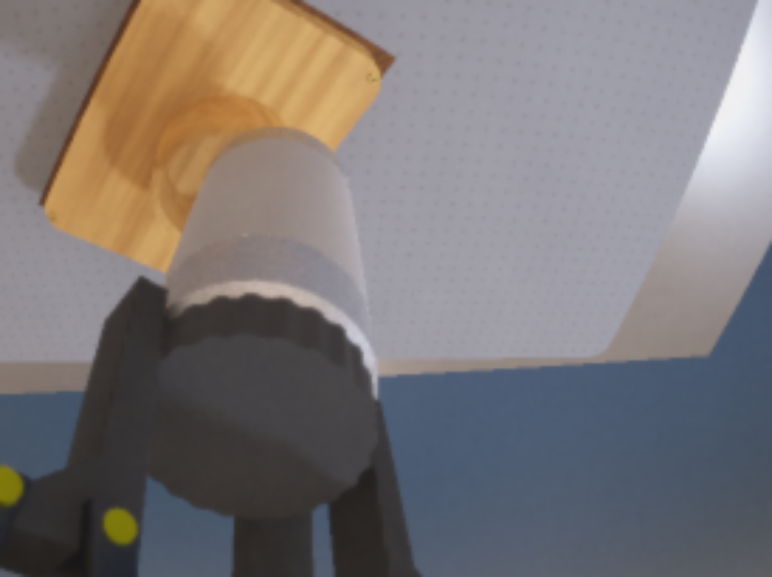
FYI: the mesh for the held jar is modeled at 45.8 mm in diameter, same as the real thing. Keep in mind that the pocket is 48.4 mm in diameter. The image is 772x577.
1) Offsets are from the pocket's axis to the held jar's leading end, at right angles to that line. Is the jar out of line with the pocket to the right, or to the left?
right
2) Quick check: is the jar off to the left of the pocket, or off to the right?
It's off to the right.
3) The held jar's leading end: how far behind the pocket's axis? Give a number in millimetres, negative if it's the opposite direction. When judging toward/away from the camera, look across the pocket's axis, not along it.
-16
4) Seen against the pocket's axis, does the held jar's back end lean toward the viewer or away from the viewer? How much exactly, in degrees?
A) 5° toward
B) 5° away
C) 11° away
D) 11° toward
D
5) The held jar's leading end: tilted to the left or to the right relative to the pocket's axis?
right
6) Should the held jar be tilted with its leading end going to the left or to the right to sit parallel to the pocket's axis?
left
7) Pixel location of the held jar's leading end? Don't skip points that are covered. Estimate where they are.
[276, 193]
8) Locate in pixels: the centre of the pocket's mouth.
[225, 194]
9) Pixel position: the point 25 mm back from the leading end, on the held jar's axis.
[272, 226]
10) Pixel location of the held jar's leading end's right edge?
[342, 196]
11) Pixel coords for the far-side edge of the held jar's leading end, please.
[274, 252]
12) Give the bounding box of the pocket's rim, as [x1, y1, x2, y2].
[159, 136, 293, 247]
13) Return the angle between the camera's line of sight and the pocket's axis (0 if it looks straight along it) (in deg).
33
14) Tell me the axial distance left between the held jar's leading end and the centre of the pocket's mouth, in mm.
24
